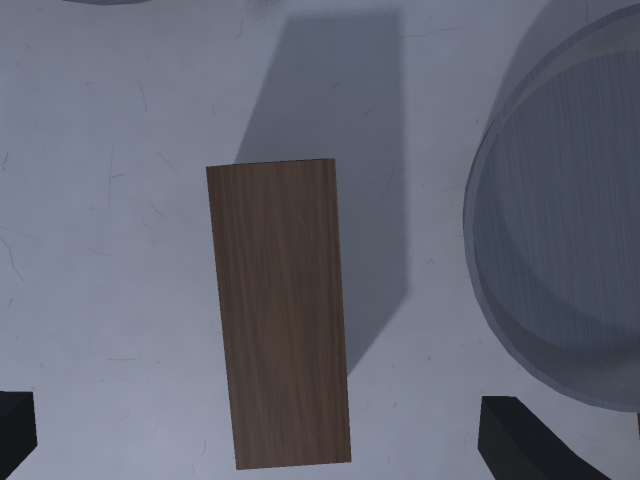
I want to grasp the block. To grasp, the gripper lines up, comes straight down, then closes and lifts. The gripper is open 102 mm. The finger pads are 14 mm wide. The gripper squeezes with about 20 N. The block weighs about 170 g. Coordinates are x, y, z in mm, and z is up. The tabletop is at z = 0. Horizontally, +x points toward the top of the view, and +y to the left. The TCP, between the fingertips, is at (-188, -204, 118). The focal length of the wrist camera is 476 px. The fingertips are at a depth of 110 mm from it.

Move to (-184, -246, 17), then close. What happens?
A finger hits the block on the way in.

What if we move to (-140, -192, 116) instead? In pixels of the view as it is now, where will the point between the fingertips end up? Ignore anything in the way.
(197, 211)

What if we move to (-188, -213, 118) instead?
(296, 419)

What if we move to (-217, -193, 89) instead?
(234, 457)

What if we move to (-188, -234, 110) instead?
(381, 400)

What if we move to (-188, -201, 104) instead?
(251, 390)

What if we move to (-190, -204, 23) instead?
(282, 303)

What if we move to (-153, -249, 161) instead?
(564, 347)
